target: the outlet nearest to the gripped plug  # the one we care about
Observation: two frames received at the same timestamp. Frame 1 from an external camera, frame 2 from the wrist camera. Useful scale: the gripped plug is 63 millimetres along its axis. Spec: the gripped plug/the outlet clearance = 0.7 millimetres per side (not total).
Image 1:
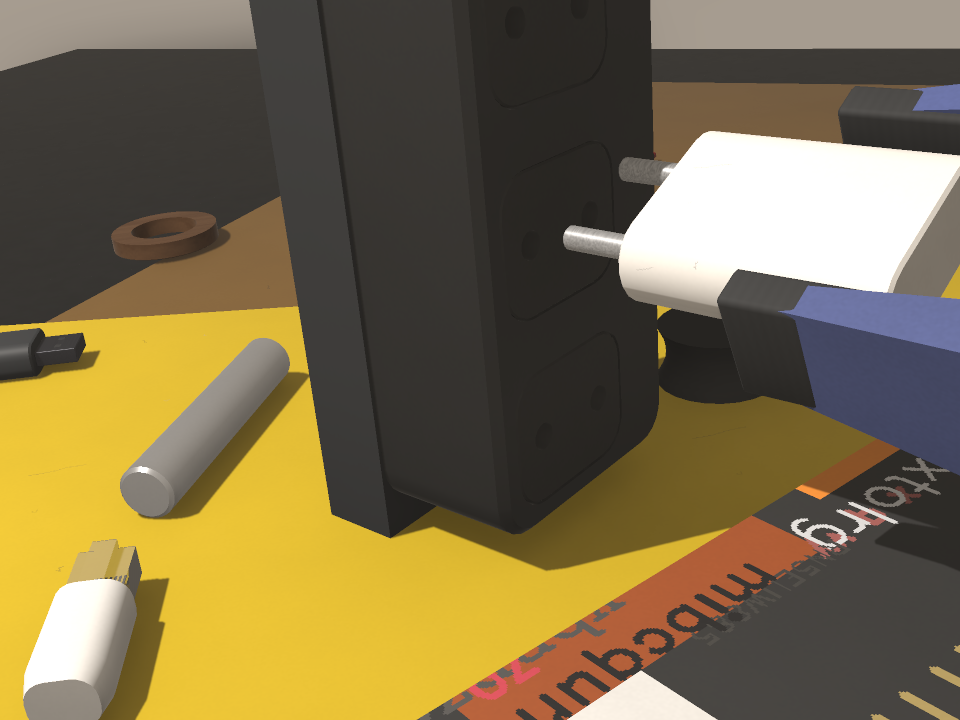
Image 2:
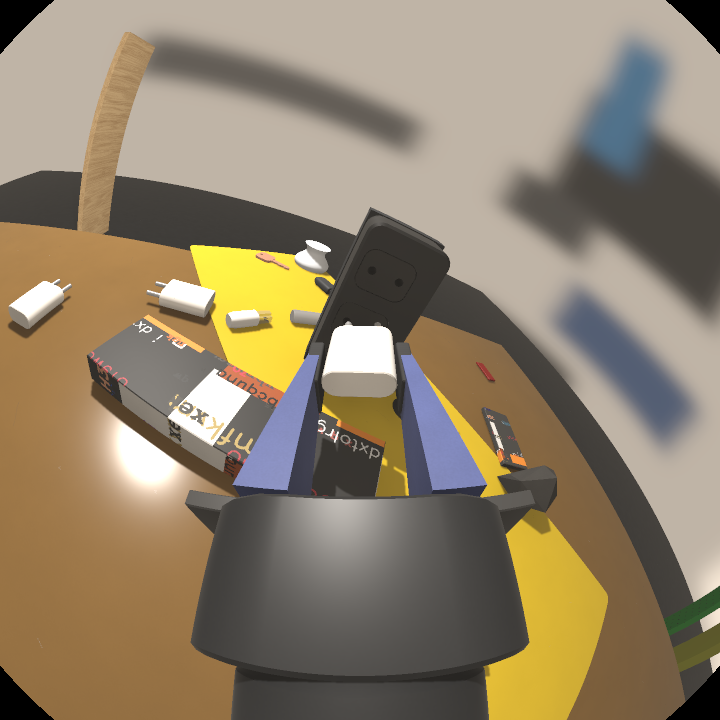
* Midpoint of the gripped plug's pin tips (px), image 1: [596, 202]
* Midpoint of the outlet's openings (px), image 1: [561, 229]
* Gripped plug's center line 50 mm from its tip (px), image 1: [856, 242]
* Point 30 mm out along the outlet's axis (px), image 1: [702, 254]
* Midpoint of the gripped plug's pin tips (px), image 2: [363, 324]
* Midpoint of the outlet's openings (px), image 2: [359, 326]
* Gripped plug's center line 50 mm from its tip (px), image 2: [360, 369]
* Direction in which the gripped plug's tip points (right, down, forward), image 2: [0.04, -0.56, 0.83]
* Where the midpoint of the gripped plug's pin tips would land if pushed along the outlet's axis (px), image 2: [363, 318]
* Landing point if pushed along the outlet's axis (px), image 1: [558, 196]
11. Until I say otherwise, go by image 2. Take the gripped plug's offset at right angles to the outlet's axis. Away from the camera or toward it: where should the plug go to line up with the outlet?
Away from it
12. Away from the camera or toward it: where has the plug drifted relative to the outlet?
Toward it
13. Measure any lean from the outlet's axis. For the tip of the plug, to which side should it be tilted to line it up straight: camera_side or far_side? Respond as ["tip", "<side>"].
["tip", "camera_side"]
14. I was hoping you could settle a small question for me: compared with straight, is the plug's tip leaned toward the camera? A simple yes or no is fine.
No
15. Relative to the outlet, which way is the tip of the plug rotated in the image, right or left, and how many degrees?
Right, 2 degrees
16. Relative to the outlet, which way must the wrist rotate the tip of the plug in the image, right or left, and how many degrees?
Left, 2 degrees
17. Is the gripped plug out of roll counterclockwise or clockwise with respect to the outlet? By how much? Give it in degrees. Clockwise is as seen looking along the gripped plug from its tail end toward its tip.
Counterclockwise, 25 deg
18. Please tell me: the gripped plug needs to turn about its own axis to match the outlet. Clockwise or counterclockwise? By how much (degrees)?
Clockwise, 25 deg
